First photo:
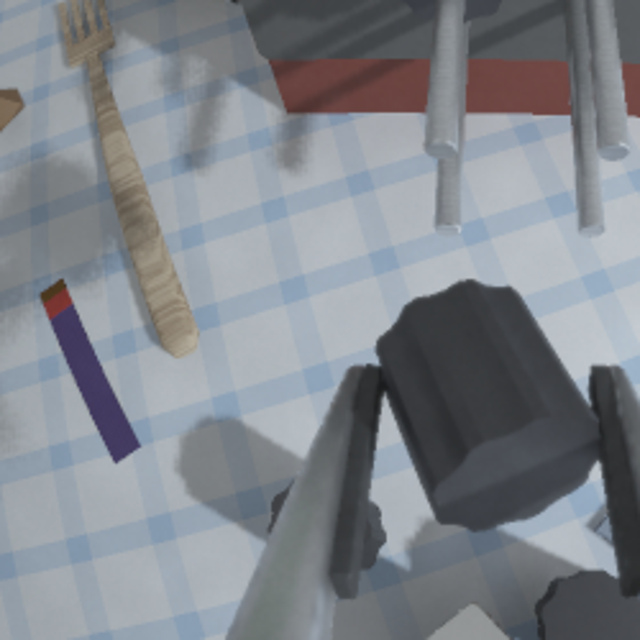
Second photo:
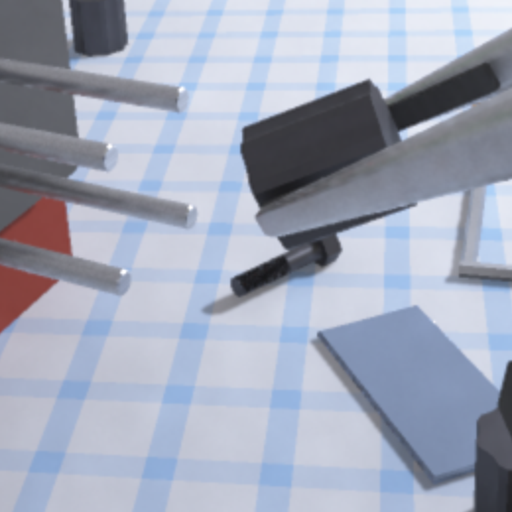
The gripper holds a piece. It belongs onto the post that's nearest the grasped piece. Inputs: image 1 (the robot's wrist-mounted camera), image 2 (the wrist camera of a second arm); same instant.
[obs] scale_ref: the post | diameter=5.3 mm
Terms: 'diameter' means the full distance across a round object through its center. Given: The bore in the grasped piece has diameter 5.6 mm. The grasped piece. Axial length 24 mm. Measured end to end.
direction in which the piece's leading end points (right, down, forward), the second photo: [-0.89, 0.36, 0.27]
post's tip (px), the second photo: (111, 158)
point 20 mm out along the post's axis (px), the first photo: (435, 267)
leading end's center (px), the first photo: (453, 341)
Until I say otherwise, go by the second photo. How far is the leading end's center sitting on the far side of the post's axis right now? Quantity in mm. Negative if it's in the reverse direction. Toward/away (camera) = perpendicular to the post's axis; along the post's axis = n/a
3.1
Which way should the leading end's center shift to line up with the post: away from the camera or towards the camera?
towards
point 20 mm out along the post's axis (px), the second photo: (205, 177)
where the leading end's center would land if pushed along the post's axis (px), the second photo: (119, 159)
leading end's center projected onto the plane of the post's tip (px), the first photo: (458, 156)
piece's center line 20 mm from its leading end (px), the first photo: (509, 453)
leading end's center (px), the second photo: (266, 188)
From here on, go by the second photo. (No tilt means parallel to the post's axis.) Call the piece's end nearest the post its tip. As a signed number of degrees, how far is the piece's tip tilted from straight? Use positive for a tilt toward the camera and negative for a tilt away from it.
+8°
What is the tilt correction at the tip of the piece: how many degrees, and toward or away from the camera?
8° away from the camera
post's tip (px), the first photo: (440, 150)
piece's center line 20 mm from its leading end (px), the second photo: (372, 149)
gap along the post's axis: 30.6 mm
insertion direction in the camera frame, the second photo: [-0.87, -0.15, 0.48]
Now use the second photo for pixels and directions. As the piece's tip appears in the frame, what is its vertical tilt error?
Tip tilted down
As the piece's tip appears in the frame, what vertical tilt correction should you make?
Tip tilted up
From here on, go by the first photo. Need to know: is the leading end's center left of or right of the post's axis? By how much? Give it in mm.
right, 2.8 mm
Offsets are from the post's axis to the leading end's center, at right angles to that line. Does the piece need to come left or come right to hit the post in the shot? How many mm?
Left, 2.8 mm
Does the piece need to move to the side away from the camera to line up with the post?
No
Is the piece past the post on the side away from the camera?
Yes
